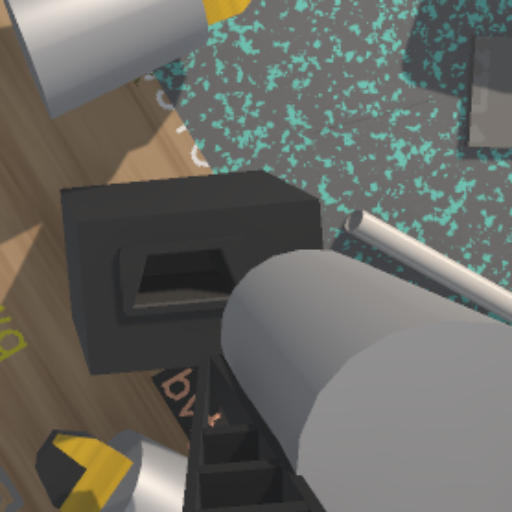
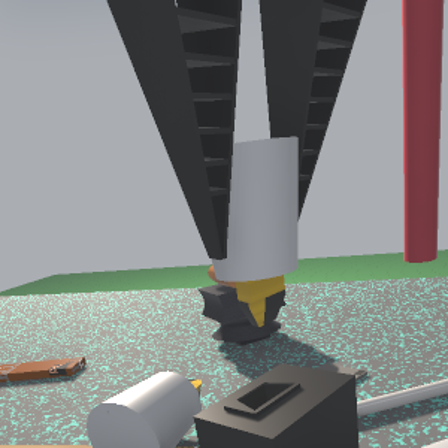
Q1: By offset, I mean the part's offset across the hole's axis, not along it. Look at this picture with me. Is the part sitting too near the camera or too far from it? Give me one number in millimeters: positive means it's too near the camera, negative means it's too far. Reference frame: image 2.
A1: -10.6 mm
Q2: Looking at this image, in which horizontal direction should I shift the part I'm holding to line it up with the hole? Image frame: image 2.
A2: To the left.
